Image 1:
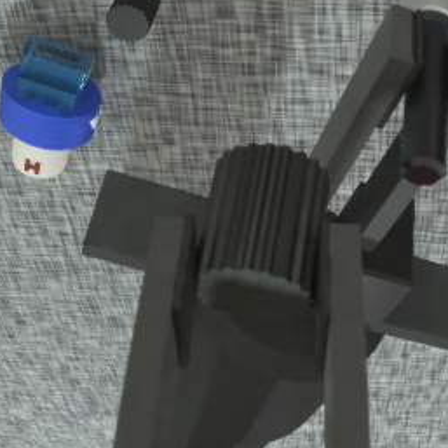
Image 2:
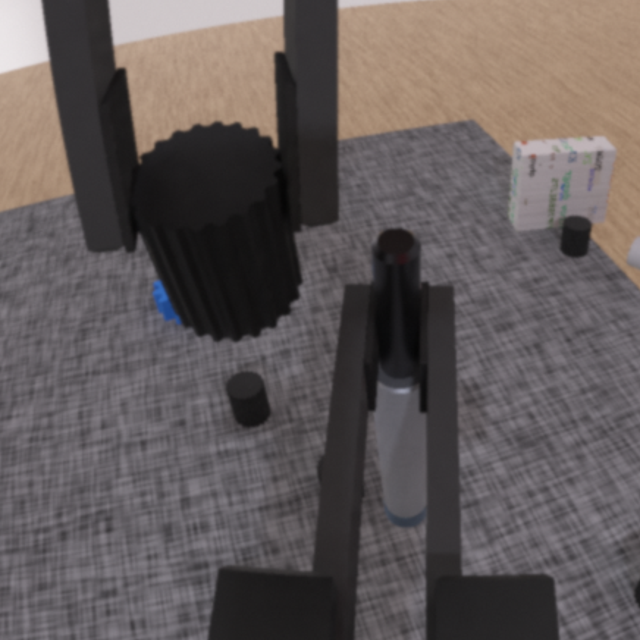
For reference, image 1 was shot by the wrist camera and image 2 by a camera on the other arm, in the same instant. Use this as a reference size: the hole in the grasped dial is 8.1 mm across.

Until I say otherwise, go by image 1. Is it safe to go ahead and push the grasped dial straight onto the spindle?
No. Tilt the grasped dial's tail end 2 degrees toward the viewer, pivoting on its leading end. Shift the grasped dial 25 mm to the right and 4 mm toward the viewer. Then push it straight on.
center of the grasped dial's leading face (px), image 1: [272, 176]
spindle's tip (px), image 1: [422, 176]
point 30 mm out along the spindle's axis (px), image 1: [411, 342]
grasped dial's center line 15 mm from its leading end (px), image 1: [259, 254]
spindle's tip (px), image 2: [395, 241]
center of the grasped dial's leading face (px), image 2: [236, 285]
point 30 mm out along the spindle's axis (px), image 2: [391, 73]
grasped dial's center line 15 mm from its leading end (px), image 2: [214, 214]
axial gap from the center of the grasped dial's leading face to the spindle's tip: 1 mm
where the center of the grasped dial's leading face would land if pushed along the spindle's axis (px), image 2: [238, 291]
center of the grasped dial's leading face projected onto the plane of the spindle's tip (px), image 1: [273, 169]
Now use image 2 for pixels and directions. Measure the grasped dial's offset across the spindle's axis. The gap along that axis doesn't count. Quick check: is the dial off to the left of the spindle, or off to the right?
It's off to the left.
